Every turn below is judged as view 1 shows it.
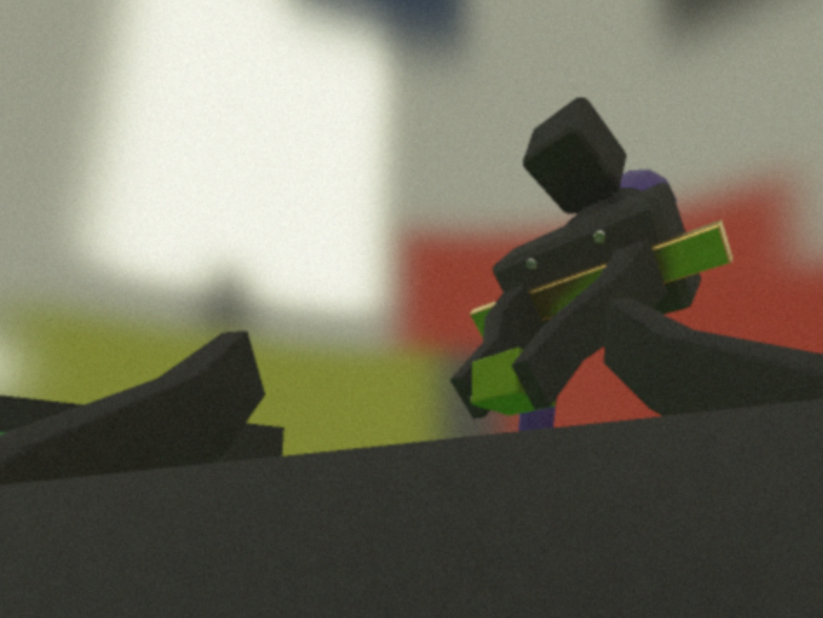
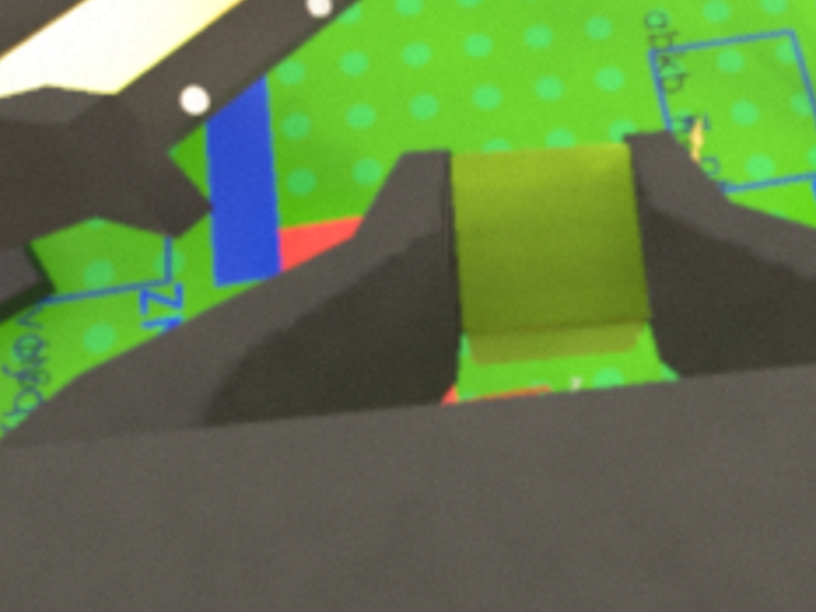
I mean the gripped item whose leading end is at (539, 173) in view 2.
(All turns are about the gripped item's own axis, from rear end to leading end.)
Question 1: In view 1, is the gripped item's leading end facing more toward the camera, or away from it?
Toward
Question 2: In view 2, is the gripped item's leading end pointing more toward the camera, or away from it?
Away
